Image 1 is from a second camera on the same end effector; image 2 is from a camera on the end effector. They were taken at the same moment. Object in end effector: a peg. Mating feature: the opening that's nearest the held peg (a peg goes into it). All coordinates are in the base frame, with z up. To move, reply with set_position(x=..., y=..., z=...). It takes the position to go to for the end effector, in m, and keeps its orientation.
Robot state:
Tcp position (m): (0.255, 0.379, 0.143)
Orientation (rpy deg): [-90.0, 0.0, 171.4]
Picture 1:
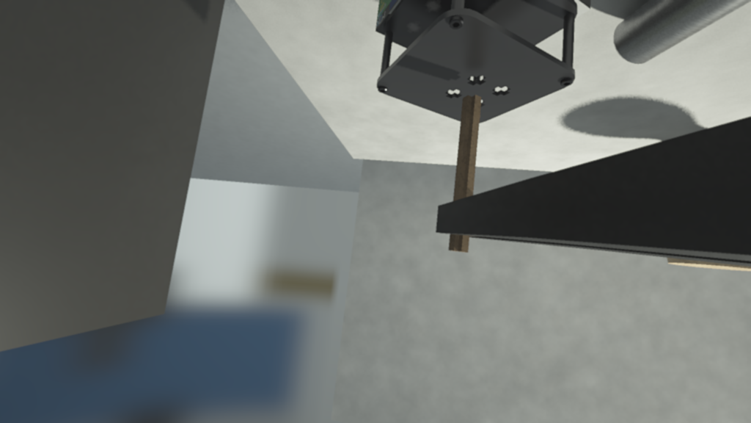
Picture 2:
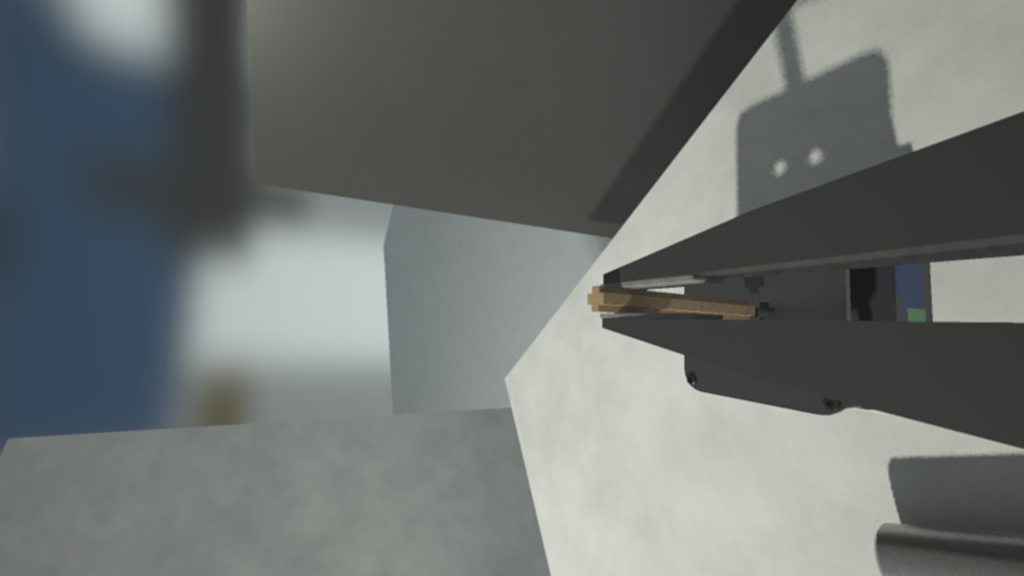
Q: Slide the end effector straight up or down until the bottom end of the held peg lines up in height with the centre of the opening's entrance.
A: set_position(x=0.255, y=0.379, z=0.133)
